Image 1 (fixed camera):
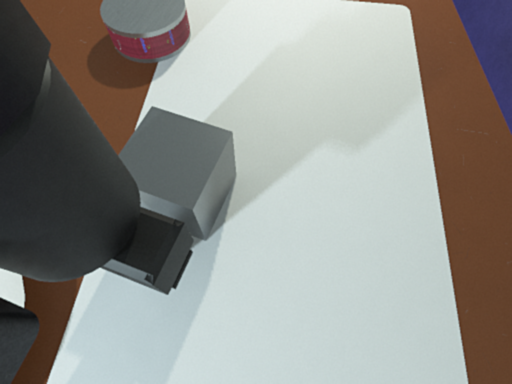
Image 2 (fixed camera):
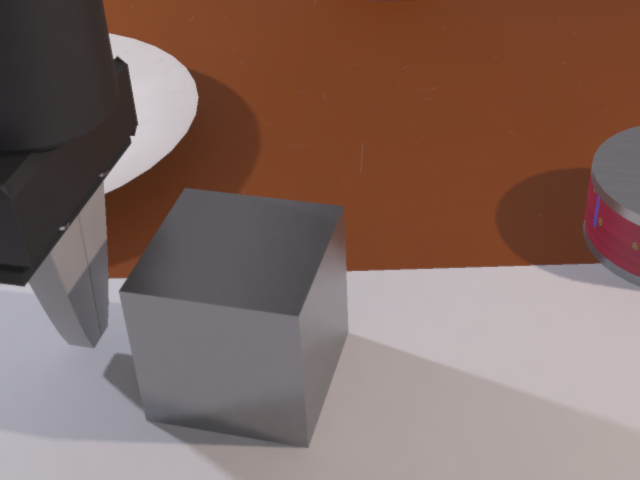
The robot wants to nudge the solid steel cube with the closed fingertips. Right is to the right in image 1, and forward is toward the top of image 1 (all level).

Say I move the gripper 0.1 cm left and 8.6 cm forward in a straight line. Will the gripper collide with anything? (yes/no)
yes
